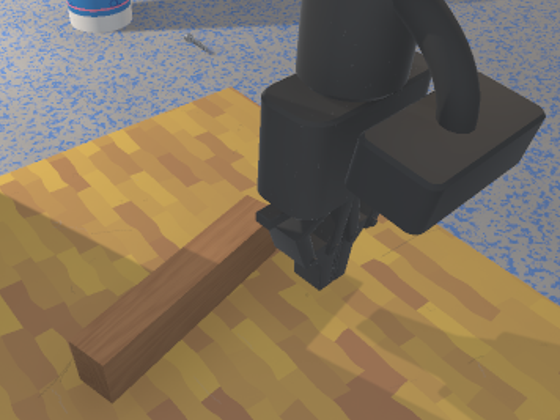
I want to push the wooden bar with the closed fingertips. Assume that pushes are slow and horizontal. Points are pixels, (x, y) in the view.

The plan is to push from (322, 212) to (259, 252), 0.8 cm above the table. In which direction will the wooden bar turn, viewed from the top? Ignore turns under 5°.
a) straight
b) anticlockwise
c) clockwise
a

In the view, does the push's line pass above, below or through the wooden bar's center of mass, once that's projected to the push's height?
Through it

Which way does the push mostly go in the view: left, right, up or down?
left
